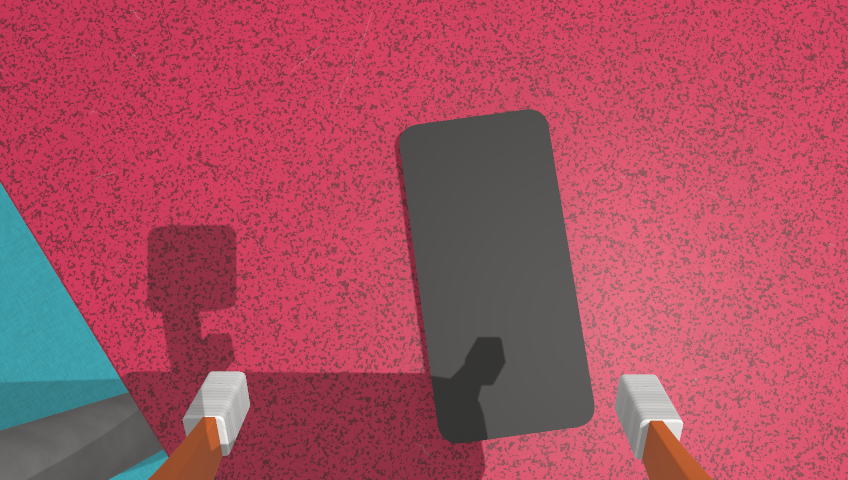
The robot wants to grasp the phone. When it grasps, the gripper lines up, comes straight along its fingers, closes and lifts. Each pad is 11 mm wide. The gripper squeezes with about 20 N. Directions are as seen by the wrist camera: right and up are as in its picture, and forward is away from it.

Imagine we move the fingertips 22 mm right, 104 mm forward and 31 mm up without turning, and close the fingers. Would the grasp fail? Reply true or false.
false
